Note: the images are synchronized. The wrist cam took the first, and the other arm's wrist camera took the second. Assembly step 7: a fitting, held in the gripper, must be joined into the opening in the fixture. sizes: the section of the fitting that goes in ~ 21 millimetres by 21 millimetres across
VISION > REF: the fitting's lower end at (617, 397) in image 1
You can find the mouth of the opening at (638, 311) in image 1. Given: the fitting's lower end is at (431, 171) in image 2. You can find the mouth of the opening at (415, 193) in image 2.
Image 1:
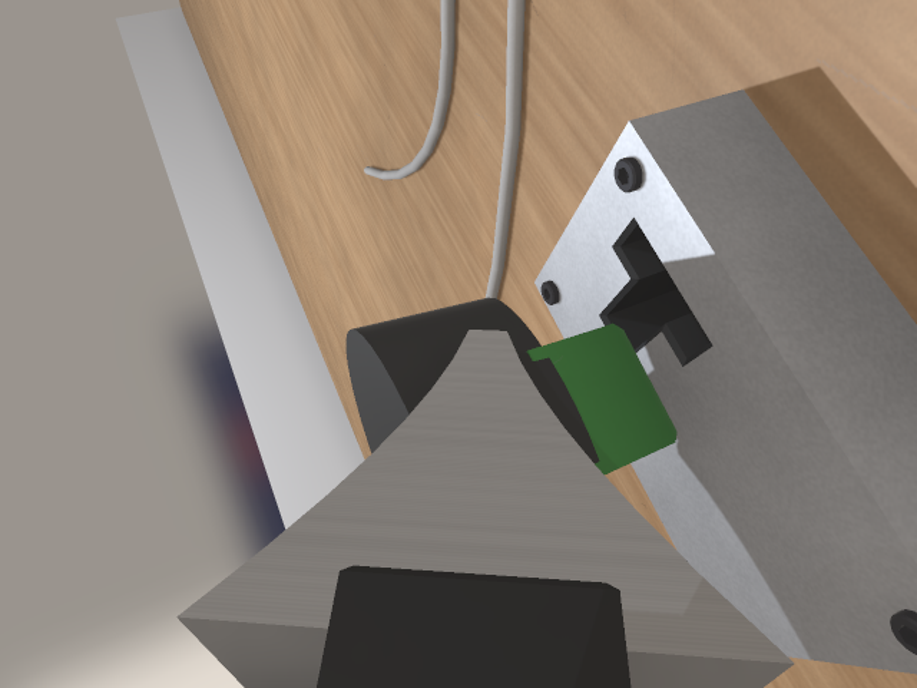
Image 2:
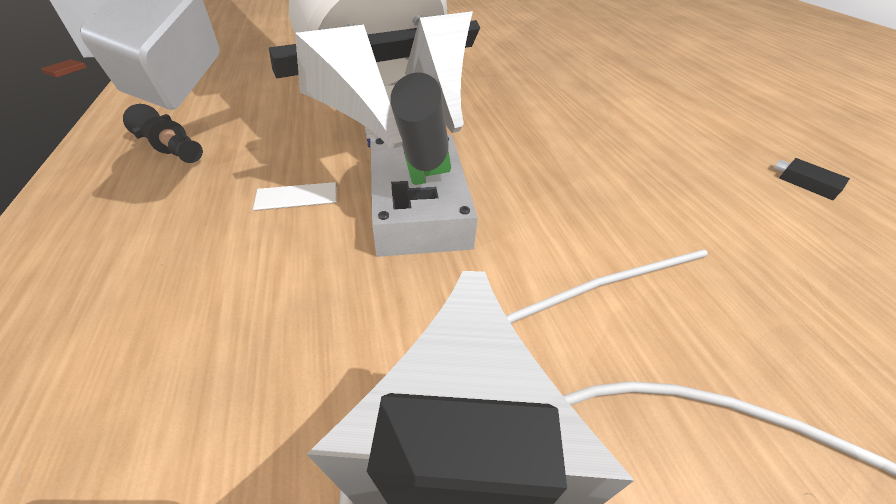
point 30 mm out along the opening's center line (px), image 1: (480, 372)
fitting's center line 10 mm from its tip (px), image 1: (573, 414)
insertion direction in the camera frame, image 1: [0.90, -0.33, 0.28]
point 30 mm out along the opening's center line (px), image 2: (413, 141)
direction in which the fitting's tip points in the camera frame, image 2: [0.14, 0.67, 0.72]
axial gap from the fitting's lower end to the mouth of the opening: 6 mm
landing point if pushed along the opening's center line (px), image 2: (431, 180)
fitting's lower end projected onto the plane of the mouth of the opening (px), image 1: (644, 386)
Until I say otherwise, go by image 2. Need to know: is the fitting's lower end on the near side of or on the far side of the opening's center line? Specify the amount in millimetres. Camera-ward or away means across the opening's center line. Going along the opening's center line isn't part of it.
far side, 12 mm
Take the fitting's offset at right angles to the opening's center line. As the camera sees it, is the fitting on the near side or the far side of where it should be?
the far side
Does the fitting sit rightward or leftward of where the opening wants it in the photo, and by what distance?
Rightward, 9 mm
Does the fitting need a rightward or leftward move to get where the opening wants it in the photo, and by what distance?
Leftward, 9 mm
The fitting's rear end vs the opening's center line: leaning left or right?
left
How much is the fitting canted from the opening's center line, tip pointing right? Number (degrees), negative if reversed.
10.8
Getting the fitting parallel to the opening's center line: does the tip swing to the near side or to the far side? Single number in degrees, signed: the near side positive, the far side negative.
1.1
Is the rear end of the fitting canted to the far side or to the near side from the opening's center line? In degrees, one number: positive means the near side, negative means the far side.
1.1
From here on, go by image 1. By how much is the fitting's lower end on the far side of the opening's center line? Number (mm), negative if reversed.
8
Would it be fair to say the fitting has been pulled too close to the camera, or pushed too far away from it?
pushed
